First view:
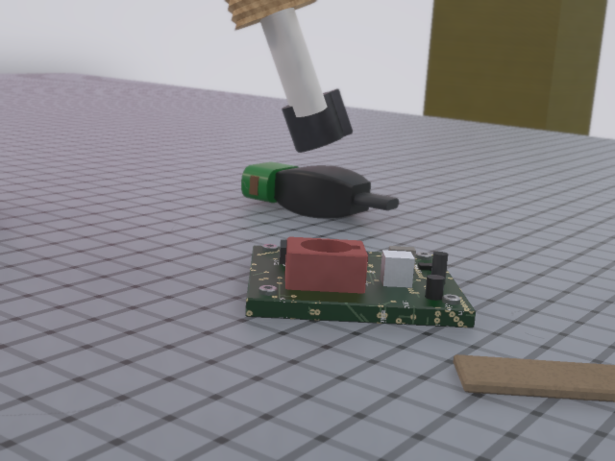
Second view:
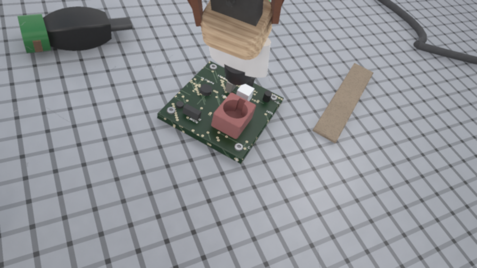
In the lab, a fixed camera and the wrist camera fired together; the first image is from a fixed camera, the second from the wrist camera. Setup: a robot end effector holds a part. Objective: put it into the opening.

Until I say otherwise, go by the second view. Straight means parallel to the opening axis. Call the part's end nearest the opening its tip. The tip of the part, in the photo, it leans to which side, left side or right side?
right
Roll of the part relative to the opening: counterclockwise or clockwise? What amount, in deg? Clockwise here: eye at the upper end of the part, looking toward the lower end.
Counterclockwise, 4.7°
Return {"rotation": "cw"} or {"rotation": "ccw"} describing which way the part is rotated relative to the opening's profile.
{"rotation": "ccw"}
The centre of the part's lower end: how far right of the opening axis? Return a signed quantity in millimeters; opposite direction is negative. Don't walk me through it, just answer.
-3.3
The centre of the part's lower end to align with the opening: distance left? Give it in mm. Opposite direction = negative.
-3.3
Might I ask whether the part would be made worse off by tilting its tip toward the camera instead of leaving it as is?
No
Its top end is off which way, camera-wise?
Toward the camera.
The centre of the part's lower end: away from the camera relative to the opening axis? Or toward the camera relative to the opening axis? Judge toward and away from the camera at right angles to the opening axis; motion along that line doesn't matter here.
Toward
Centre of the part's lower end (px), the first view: (320, 144)
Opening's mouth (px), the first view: (326, 245)
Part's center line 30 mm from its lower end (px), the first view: (284, 36)
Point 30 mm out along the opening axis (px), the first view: (334, 136)
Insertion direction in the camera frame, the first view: [-0.06, 0.97, 0.23]
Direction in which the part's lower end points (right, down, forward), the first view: [0.33, 0.92, 0.20]
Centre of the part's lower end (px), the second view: (238, 73)
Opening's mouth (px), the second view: (235, 108)
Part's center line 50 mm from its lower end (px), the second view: (236, 8)
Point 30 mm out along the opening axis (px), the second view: (246, 68)
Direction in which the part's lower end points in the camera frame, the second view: [0.01, 0.36, 0.93]
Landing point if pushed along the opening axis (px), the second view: (229, 110)
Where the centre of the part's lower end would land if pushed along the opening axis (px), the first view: (314, 242)
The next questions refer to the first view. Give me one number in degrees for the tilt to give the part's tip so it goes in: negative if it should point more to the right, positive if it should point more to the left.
+22.6°
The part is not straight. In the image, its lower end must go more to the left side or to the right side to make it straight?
left
